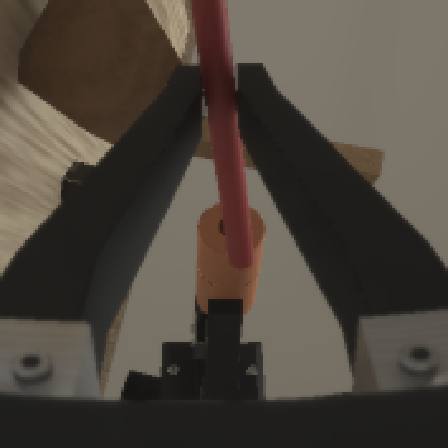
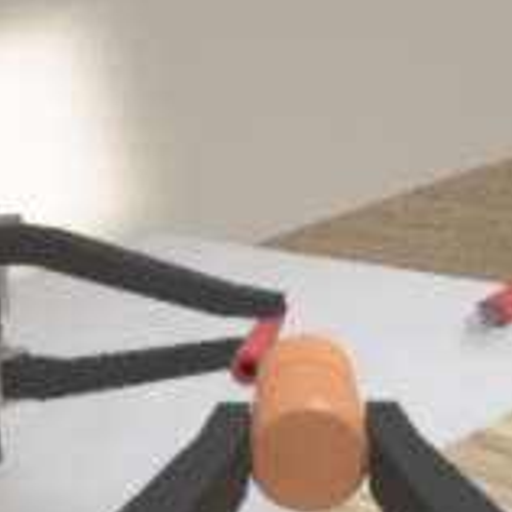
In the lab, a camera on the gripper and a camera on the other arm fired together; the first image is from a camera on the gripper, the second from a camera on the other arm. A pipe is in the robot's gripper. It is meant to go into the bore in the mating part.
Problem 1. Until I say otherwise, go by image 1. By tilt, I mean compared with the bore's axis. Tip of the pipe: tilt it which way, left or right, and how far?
8° to the left

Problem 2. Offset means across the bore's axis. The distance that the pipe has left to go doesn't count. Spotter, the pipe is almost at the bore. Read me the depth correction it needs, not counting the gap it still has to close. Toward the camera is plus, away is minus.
-12 mm

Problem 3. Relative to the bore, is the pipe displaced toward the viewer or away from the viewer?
Toward the viewer

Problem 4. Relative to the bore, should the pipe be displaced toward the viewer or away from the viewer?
Away from the viewer

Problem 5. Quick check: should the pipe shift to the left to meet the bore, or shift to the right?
It should shift to the left.

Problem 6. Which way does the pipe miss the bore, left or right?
right

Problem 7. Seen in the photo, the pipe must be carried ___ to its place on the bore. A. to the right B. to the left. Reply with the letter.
B
